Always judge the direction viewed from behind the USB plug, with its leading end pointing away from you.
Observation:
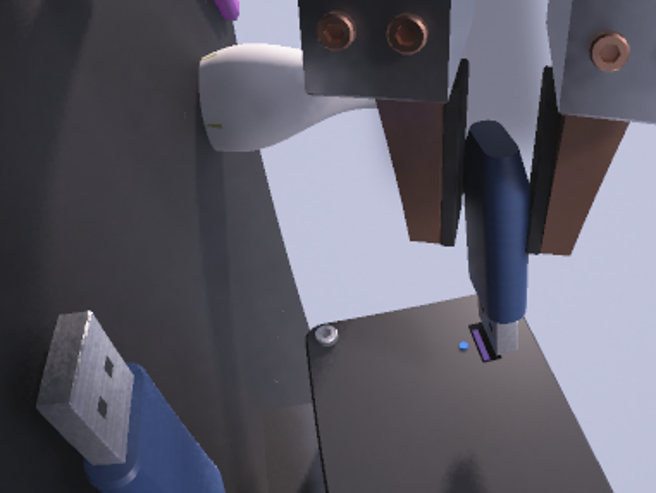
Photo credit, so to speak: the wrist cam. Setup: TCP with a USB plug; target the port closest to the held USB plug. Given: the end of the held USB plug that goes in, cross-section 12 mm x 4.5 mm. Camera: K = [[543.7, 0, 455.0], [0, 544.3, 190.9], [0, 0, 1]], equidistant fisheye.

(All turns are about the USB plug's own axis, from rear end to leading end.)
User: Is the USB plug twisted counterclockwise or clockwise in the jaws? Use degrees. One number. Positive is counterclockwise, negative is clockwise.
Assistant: 23

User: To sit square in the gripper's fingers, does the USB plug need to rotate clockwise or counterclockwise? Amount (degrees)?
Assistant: Clockwise, 23°
